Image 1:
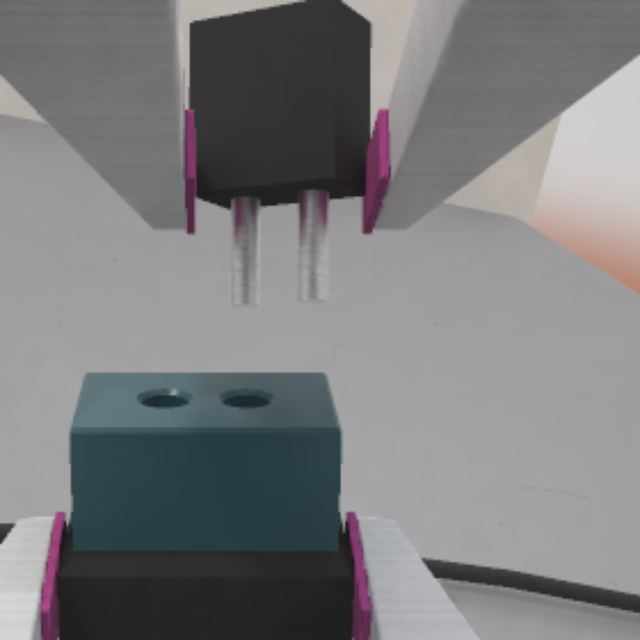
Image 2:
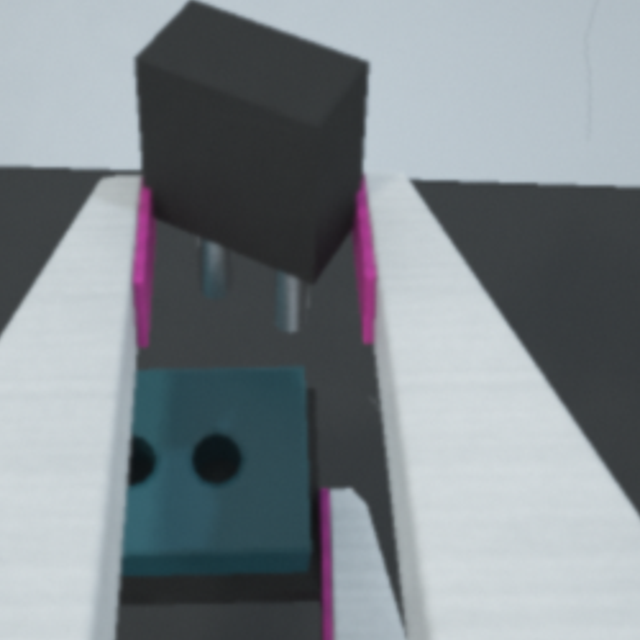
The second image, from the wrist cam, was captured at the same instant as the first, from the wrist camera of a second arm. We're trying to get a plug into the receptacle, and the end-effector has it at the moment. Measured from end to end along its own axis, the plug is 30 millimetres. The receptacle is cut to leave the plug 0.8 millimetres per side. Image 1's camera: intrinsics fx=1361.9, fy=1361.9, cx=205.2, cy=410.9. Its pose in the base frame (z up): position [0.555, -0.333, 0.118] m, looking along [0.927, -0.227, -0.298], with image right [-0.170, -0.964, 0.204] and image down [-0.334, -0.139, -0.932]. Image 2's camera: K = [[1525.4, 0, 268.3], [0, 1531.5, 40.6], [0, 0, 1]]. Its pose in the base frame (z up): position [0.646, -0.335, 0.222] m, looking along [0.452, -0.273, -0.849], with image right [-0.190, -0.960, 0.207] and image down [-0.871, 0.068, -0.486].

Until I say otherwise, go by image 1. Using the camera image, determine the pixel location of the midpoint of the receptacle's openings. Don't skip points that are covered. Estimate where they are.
(205, 398)

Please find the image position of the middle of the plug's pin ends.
(278, 303)

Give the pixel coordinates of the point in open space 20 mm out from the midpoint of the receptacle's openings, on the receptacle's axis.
(205, 195)

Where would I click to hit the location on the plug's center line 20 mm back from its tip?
(279, 115)

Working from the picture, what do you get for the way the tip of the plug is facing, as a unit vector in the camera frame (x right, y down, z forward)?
[-0.01, 1.00, -0.05]

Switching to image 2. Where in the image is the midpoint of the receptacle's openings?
(173, 458)

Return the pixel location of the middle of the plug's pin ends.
(252, 302)

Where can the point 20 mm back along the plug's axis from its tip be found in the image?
(252, 148)

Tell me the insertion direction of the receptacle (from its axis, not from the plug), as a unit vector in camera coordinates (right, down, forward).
[0.00, 0.46, 0.89]

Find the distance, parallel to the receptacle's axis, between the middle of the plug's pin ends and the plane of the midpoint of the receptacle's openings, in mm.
6.1 mm

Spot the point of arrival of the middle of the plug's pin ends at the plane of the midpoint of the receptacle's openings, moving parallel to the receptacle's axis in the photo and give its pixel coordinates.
(253, 321)

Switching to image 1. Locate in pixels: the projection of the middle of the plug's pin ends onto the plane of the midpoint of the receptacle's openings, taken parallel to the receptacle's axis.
(277, 358)

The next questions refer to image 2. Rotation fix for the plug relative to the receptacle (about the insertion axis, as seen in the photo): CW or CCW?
CCW

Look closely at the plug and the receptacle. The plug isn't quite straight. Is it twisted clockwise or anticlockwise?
clockwise

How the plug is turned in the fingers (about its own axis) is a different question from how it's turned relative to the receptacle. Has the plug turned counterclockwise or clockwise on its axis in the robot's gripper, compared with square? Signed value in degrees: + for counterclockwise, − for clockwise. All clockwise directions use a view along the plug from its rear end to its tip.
-30

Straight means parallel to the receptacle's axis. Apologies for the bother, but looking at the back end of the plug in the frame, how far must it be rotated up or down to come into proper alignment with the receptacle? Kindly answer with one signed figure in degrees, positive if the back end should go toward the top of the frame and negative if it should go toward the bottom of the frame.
-23°

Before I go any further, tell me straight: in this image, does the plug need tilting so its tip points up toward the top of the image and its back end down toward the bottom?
Yes

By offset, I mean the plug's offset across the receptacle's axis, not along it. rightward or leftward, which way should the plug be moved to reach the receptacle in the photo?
leftward

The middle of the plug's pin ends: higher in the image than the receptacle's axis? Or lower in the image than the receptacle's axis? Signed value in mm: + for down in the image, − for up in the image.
-13.1

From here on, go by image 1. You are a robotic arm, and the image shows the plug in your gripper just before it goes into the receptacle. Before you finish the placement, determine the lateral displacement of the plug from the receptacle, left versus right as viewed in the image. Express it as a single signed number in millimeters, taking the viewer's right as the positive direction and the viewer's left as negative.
+7.3 mm

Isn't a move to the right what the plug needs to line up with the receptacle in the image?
No
